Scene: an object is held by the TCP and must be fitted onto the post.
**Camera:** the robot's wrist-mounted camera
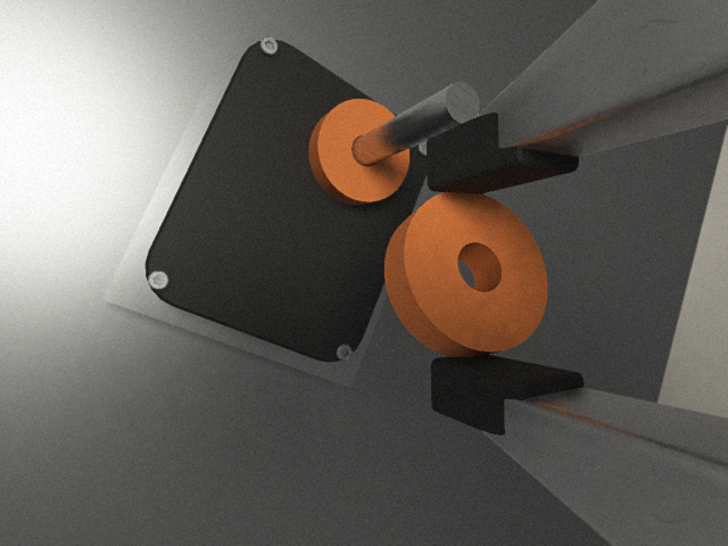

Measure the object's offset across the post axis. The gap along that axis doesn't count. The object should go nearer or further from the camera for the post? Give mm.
Further, 15.0 mm.
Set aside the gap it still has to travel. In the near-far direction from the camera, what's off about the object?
It's too near the camera.
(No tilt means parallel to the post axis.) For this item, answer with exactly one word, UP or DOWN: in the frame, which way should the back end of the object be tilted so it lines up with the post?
DOWN
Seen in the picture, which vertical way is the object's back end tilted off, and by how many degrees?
Up, 18.6°
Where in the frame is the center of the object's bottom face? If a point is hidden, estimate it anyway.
[454, 280]
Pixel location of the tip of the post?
[463, 102]
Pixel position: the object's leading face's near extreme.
[389, 301]
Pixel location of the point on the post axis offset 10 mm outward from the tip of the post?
[494, 87]
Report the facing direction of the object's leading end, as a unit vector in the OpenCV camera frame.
[-0.37, 0.30, 0.88]
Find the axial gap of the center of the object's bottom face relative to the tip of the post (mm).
5.2 mm
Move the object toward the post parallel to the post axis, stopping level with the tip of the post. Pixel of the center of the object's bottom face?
[439, 279]
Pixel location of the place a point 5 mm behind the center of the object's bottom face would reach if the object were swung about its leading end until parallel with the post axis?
[470, 281]
